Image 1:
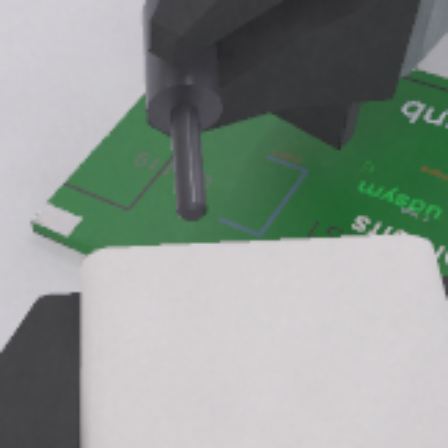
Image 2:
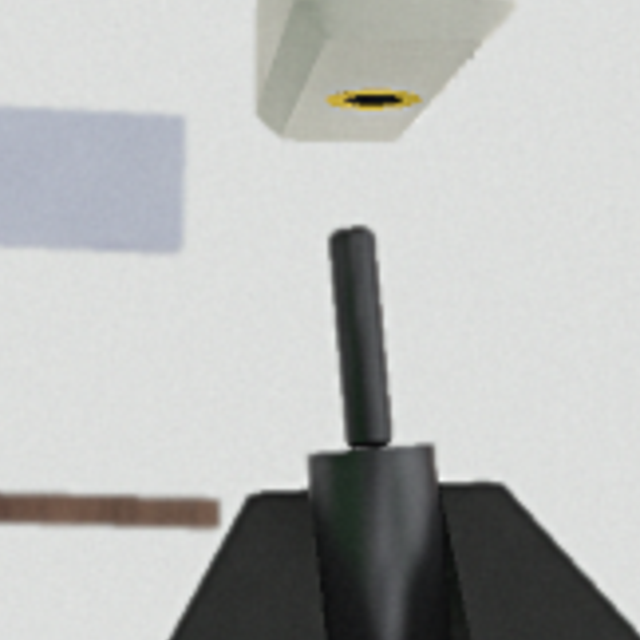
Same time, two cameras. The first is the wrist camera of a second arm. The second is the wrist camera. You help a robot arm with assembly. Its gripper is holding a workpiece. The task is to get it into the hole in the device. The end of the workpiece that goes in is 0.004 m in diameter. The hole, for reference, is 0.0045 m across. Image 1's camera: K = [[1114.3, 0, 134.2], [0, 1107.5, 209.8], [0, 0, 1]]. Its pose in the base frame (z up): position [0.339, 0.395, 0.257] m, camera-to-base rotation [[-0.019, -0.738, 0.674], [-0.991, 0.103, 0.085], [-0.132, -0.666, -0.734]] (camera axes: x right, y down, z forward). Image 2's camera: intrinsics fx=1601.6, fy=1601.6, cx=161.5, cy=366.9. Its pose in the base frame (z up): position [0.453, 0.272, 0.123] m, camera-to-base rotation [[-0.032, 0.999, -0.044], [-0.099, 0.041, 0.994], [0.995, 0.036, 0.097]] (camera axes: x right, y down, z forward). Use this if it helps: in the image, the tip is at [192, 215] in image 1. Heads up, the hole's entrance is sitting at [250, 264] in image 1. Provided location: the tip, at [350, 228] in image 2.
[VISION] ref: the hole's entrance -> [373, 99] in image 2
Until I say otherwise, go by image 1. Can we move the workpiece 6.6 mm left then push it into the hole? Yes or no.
No. That move goes the wrong way. Swing the workpiece's back end 6 degrees to the far side, pivoting on its tip. Shift the workpiece 6.6 mm right. Then push it straight in.
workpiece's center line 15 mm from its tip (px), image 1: [185, 126]
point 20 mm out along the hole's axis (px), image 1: [236, 148]
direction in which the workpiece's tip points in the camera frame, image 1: [0.03, 0.81, -0.59]
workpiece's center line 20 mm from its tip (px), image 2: [372, 472]
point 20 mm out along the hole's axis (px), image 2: [371, 356]
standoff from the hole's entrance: 9.2 mm
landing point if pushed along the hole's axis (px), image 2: [351, 116]
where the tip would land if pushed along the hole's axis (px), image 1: [196, 271]
